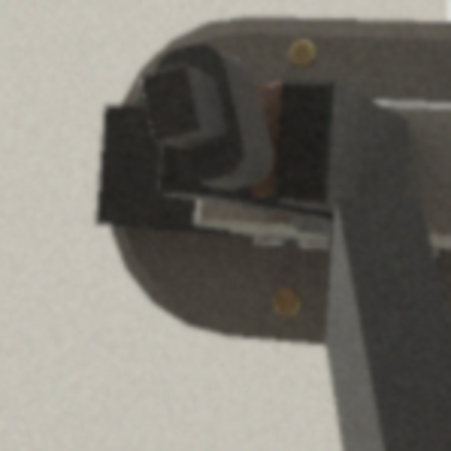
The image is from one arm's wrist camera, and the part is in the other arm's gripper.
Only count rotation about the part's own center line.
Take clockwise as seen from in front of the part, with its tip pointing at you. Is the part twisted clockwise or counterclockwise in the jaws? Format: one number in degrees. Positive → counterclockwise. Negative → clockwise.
+17
